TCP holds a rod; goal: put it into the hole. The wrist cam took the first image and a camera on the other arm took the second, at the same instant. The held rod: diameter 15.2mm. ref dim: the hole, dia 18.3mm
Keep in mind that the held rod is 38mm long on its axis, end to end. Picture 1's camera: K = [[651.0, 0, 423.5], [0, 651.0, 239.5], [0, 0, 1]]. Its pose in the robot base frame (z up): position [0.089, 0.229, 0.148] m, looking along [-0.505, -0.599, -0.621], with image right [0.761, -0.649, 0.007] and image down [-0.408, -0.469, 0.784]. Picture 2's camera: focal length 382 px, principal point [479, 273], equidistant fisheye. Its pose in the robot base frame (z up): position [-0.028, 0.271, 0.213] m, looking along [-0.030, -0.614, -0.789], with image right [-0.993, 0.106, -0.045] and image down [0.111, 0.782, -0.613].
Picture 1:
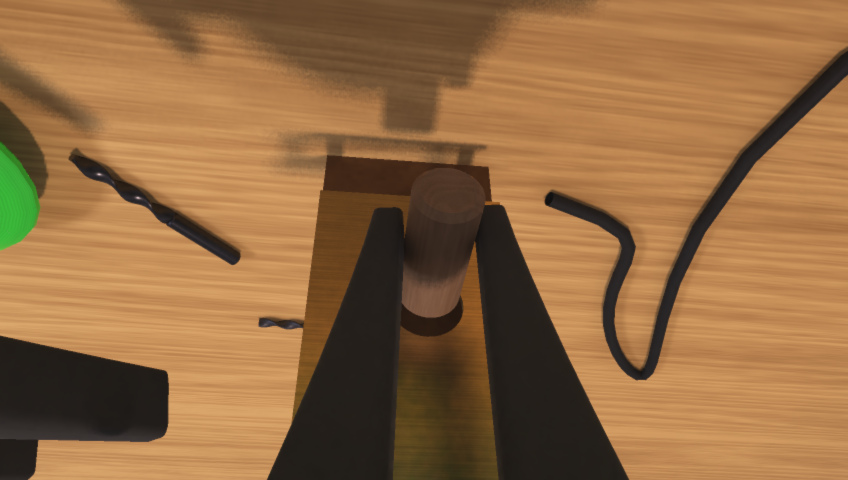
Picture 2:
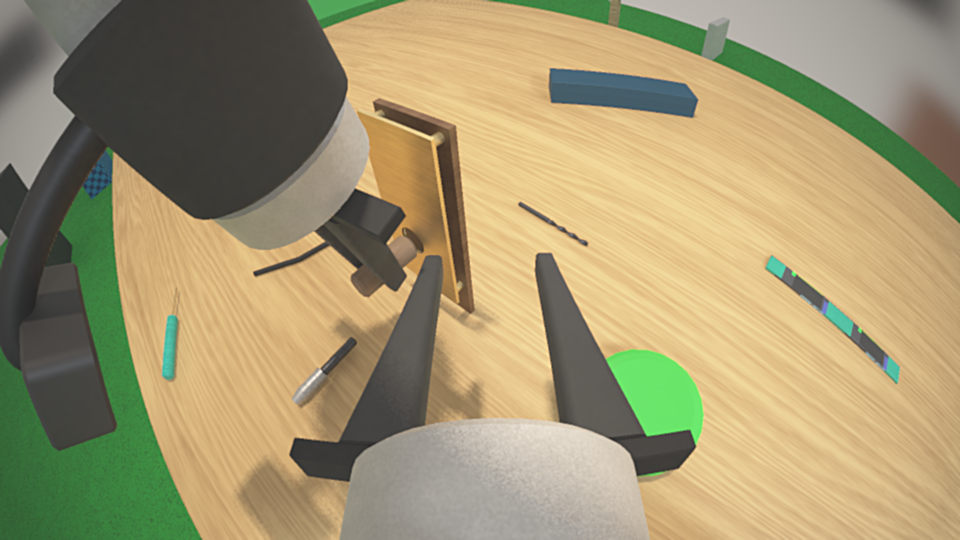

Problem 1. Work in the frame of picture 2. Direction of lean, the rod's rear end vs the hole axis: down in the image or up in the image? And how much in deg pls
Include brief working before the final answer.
Tip at [409, 245]
30 mm back along its center line: [369, 278]
If it were straight, that would be at [369, 278]
The difference has a component of 0.1 px up in the image
At about 1.87 px/mm, that's 0.1 / 1.87 = 0.1 mm
Its rear end leans asin(0.1 / 30) = 0° that way
=> 0°
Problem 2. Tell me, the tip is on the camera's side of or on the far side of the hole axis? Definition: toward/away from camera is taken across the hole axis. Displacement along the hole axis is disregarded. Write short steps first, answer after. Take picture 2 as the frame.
Picture 2: tip at [409, 245], hole at [412, 240]
Picture 1: tip at [428, 294], hole at [427, 304]
Let g be the gap along the axis, d the offset away from picture 2's camera, and s the offset downward in picture 2
s ≈ 0.7 mm
In picture 2 it looks 3.0 mm out along the axis: 0.93 g + 0.37 d = 3.0
In picture 1 it looks 2.5 mm out along the axis: 0.55 g + 0.73 d + 0.41 s = 2.5
Solving: g = 2.9 mm, d = 0.9 mm
=> Far side
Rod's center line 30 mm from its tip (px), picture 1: [444, 215]
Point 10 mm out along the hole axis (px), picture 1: [431, 281]
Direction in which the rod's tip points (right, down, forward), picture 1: [-0.11, 0.62, 0.78]
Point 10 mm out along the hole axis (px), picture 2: [399, 251]
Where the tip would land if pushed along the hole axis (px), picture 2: [413, 242]
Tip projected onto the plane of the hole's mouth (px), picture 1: [426, 300]
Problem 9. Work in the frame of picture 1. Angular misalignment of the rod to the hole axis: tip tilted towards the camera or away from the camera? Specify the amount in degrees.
0°
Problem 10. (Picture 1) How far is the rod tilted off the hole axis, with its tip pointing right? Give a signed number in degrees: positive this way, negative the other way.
0
